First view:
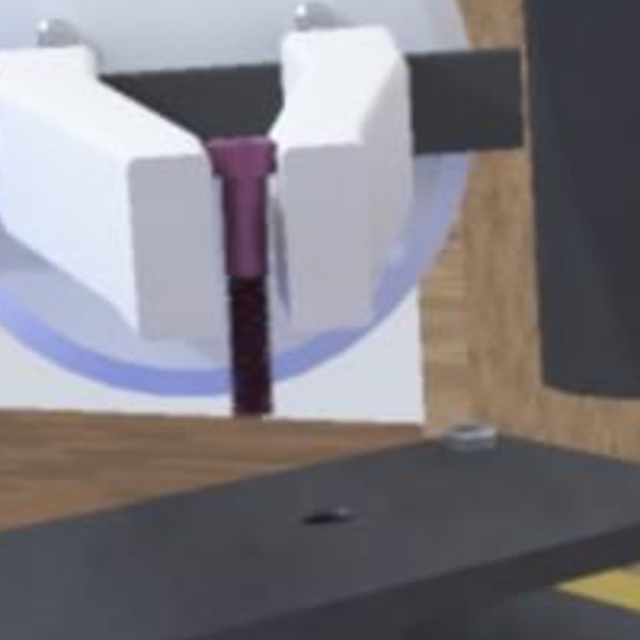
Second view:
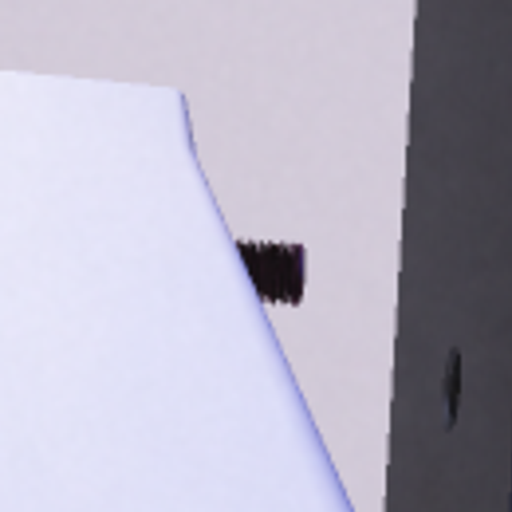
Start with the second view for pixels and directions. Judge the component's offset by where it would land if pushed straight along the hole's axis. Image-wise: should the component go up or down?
Down
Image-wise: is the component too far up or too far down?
Too far up
